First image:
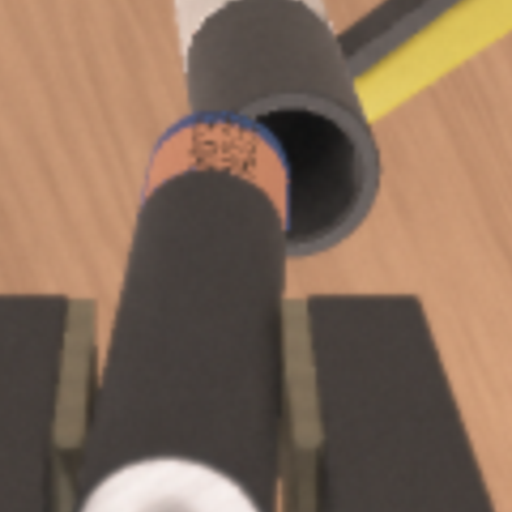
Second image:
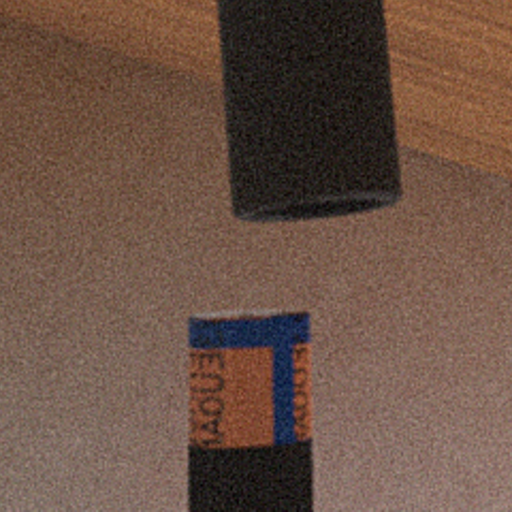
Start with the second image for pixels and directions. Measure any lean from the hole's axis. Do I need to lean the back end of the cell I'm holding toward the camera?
Yes.

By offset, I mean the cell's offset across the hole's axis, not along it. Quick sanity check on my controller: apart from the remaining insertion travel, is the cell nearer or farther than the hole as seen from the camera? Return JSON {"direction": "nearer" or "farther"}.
{"direction": "farther"}

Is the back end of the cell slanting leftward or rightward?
It slants leftward.

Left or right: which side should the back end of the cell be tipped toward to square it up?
Right

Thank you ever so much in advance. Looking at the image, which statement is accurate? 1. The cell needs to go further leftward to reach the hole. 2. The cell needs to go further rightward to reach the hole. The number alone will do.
2

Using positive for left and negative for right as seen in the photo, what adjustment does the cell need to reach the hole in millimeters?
-7 mm

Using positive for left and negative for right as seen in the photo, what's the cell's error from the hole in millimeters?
+7 mm
